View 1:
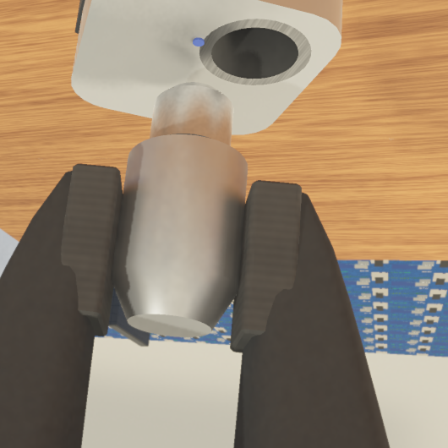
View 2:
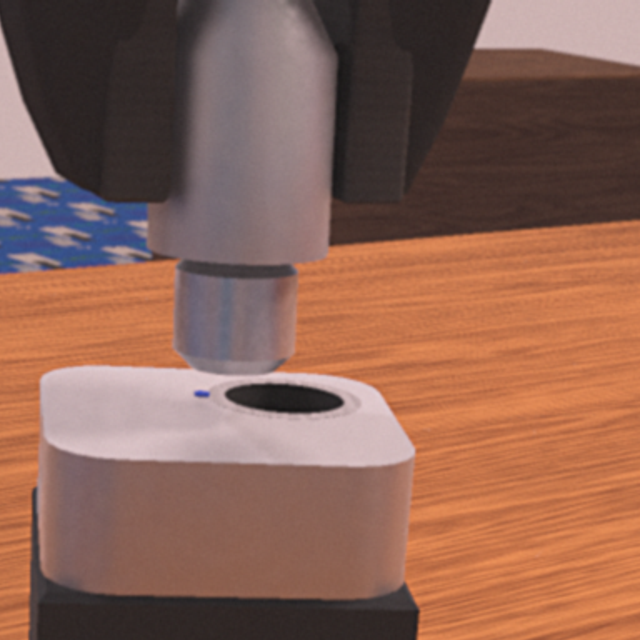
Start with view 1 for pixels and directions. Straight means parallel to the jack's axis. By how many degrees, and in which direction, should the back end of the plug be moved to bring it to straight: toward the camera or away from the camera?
2°, away from the camera
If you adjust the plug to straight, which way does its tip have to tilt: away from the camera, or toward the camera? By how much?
Toward the camera, 2 degrees
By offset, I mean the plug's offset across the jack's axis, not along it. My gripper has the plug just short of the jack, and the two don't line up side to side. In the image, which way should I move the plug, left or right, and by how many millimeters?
Right, 9.9 mm
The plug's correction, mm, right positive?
9.9 mm
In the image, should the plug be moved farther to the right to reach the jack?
Yes
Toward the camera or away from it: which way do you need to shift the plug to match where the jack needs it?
Toward
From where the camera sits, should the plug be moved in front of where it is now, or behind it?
in front
